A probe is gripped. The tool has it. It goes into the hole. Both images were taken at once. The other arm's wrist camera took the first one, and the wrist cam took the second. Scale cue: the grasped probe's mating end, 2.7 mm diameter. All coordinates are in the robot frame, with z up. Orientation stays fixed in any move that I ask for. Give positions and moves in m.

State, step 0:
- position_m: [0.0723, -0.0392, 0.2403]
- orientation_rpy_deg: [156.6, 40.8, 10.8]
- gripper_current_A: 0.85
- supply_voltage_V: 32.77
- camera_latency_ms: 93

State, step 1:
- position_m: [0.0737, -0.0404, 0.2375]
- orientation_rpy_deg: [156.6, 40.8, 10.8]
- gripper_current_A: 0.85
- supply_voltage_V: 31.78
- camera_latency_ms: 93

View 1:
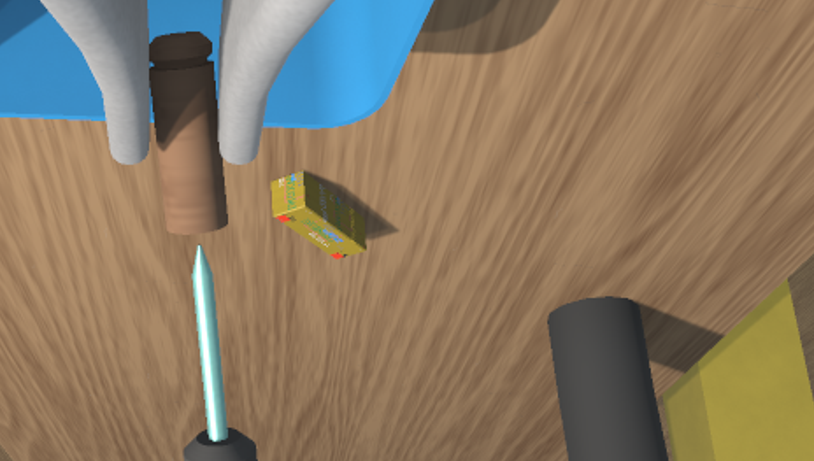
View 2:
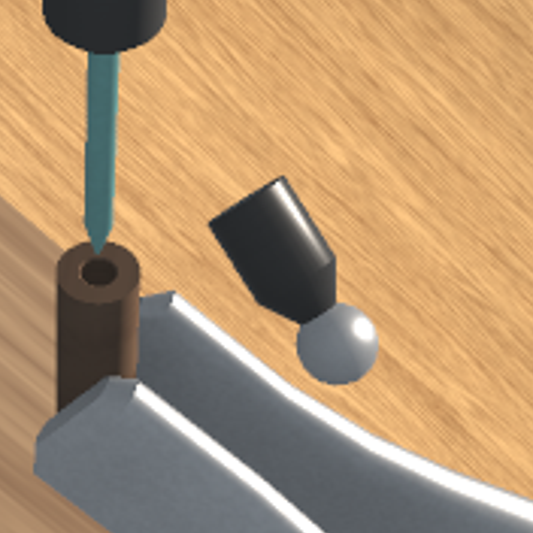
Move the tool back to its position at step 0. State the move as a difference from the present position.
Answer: [-0.0014, 0.0012, 0.0028]
